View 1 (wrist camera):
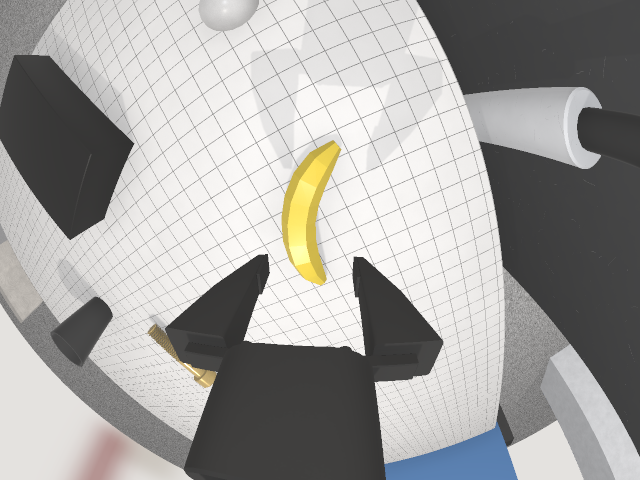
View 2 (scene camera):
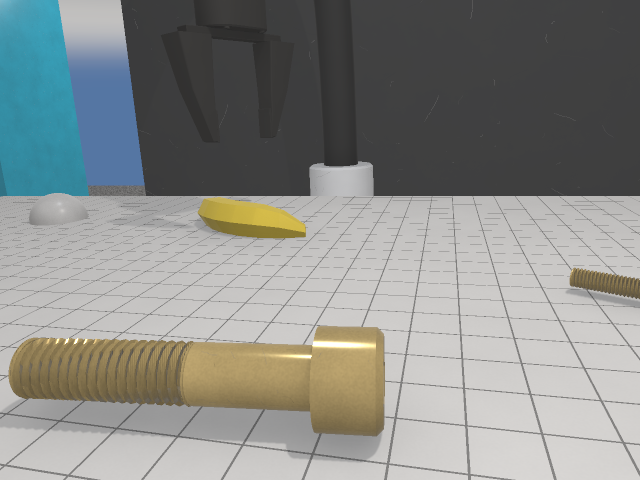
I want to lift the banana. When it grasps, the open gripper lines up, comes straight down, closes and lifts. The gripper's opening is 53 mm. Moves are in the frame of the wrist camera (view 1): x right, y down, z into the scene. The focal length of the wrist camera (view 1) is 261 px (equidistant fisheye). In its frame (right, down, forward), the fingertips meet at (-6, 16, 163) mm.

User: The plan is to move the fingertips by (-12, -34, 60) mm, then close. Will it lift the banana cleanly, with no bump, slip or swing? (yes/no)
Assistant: yes
